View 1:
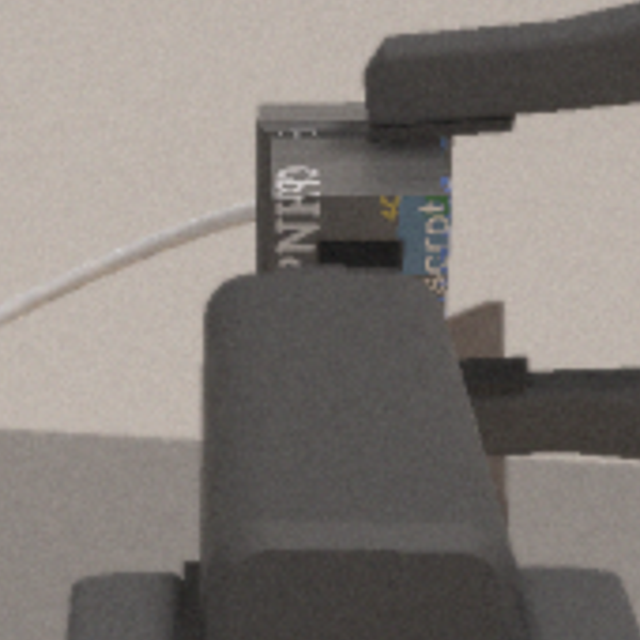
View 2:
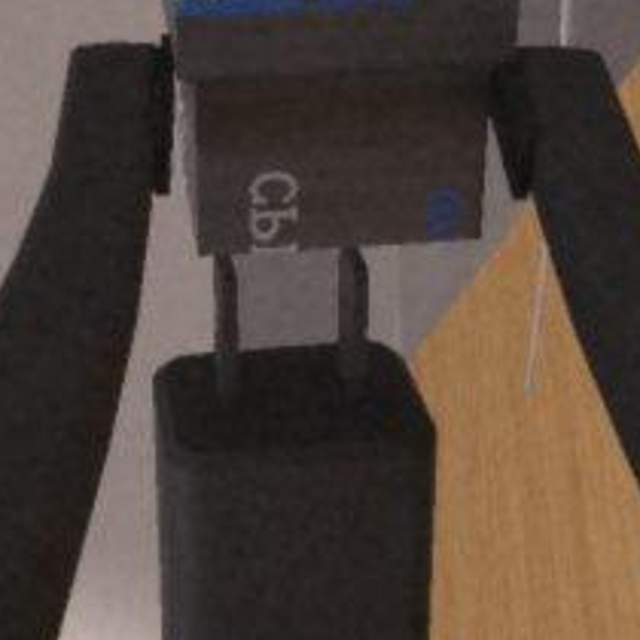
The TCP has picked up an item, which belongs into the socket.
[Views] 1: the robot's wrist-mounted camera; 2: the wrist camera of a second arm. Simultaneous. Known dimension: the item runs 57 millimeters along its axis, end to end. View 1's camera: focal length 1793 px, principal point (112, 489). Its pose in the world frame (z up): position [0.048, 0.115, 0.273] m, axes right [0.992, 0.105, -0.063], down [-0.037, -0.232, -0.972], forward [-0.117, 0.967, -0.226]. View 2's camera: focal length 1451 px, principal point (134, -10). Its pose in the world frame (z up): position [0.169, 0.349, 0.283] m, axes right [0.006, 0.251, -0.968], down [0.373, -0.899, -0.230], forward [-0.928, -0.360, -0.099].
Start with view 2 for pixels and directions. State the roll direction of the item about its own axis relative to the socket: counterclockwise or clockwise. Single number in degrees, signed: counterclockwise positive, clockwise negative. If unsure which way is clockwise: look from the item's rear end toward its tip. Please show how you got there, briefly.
Across its tip, its midline runs from (217, 260) to (361, 249)
Matched to the socket, that would run from (217, 259) to (361, 250)
So it's rolled about 2° clockwise
So: -2
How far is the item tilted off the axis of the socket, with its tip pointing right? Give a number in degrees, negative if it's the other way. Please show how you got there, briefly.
Tip at (289, 255)
30 mm back along its center line: (290, 510)
If it were straight, that would be at (288, 501)
The difference has a component of 2.1 px right
At about 9.61 px/mm, that's 2.1 / 9.61 = 0.2 mm
Its rear end leans asin(0.2 / 30) = 0° that way
So: 0
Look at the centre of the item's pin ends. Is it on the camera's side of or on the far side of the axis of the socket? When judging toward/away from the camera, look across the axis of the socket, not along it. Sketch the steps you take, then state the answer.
View 2: tip at (289, 255), socket at (322, 199)
View 1: tip at (306, 336), socket at (357, 317)
Let g be the gap along the axis, d the offset away from view 2's camera, and s the offset to the right in view 2
s ≈ -3.1 mm
In view 2 it looks 5.5 mm out along the axis: 0.87 g - 0.5 d - 0.01 s = 5.5
In view 1 it looks -4.8 mm across the axis (right is positive): -1.0 d + 0.07 s = -4.8
Solving: g = 8.9 mm, d = 4.6 mm
So: far side
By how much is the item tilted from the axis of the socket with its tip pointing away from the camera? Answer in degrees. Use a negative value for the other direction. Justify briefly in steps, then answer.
Tip at (289, 255)
30 mm back along its center line: (290, 510)
If it were straight, that would be at (288, 501)
The difference has a component of 8.7 px towards the camera
At about 6.71 px/mm, that's 8.7 / 6.71 = 1.3 mm
Its rear end leans asin(1.3 / 30) = 2° that way, so its tip points away from the camera
So: 2
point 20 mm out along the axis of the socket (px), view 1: (365, 413)
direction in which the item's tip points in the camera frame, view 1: [0.04, -0.50, 0.87]
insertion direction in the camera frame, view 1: [0.08, -0.50, 0.86]
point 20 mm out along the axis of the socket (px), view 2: (320, 379)
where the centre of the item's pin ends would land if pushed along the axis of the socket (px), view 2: (290, 173)
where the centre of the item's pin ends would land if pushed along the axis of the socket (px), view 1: (305, 296)
